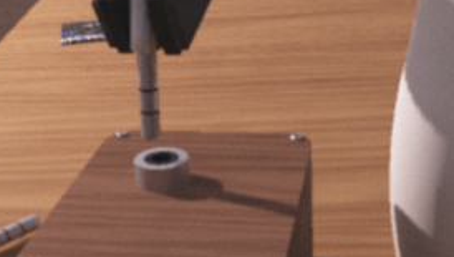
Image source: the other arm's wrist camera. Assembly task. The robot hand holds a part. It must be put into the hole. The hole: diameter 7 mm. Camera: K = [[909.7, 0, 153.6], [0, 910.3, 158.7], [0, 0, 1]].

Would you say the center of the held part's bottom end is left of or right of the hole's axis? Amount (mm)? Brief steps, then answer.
Tip at (151, 137), hole at (161, 158)
Gap along the axis ≈ 7.0 mm
Pushed straight in, it lands at (152, 157)
Its miss has a component of 8.4 px left
Scale that way ≈ 3.08 px/mm
Offset = 8.4 / 3.08 = 2.7 mm
Answer: left, 2.7 mm
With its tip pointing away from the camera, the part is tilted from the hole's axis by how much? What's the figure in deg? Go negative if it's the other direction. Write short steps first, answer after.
If it were straight, the part would be seen about 68° from end-on
It's seen about 67° from end-on
Its tail end leans 68 - 67 = 1° closer to the camera, so its tip points farther from the camera
Answer: 1
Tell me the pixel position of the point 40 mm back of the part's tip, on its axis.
(144, 16)
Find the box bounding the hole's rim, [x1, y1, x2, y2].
[150, 153, 172, 162]
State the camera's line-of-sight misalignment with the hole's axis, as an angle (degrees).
67°
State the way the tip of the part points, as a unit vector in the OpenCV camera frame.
[0.05, 0.91, 0.41]
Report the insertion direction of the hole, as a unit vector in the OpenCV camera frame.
[0.08, 0.91, 0.40]
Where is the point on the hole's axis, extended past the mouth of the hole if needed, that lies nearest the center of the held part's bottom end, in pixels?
(159, 138)
